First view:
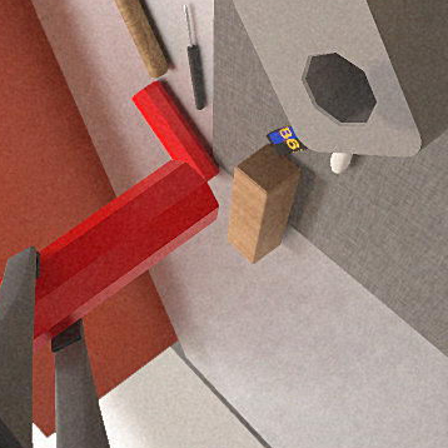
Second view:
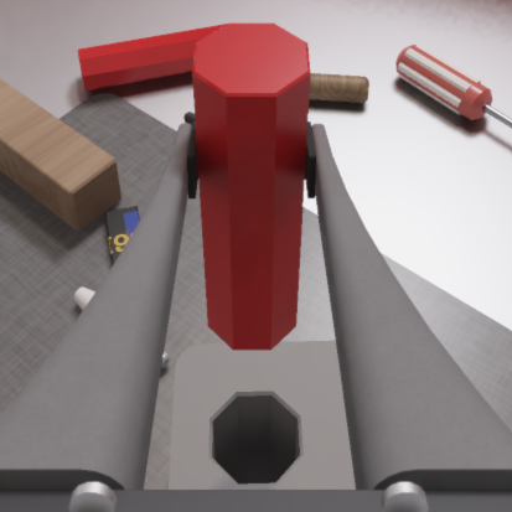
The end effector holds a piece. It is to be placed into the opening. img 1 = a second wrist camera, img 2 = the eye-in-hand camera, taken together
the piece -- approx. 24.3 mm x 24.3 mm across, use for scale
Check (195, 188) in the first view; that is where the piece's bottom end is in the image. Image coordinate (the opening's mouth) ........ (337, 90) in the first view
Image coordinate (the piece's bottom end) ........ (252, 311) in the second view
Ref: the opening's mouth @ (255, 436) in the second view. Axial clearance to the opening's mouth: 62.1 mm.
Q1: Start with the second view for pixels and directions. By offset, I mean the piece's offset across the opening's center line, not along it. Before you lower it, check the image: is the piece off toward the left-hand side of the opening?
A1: Yes
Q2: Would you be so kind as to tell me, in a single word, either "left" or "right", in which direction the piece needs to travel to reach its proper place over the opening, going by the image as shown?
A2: right
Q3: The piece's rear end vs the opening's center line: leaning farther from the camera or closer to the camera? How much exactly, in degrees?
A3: 0°
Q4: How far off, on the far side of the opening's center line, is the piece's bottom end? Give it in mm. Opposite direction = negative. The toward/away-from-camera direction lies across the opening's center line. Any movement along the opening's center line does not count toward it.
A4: 4.8
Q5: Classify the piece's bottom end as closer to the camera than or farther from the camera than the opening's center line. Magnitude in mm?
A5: 4.8 mm farther
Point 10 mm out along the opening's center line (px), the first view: (315, 105)
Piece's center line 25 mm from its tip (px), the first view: (138, 228)
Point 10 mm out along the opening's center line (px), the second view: (255, 420)
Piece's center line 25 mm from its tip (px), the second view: (252, 255)
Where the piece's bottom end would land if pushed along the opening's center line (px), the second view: (252, 421)
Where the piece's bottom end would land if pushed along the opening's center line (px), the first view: (328, 93)
